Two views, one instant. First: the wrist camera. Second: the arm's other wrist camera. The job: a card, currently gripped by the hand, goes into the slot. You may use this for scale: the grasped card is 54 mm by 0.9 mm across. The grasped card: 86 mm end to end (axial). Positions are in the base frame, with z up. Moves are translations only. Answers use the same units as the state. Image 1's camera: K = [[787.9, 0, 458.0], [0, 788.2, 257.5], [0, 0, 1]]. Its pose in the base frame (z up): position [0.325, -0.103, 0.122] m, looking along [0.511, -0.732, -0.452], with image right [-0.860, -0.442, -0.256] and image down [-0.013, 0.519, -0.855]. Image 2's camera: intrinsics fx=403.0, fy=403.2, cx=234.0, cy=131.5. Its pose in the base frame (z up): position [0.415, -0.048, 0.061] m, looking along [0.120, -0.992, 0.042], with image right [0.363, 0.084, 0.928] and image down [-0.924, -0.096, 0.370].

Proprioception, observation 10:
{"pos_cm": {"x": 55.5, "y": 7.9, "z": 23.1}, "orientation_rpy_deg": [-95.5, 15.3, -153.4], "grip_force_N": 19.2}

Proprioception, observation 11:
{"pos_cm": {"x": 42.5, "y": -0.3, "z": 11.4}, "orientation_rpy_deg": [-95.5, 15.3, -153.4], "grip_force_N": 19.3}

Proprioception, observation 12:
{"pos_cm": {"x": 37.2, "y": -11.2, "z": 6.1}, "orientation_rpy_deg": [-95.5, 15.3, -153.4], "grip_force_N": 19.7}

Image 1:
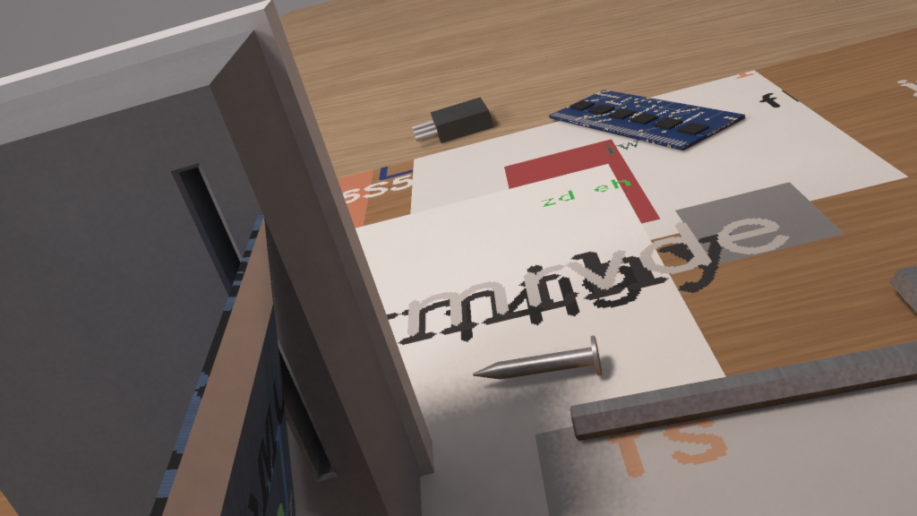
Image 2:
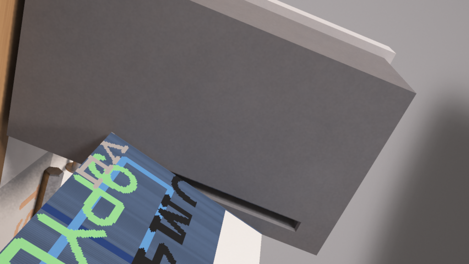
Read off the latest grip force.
19.7 N
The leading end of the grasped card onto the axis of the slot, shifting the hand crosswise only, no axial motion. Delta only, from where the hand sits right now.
{"x": 0.0, "y": 0.0, "z": 0.7}
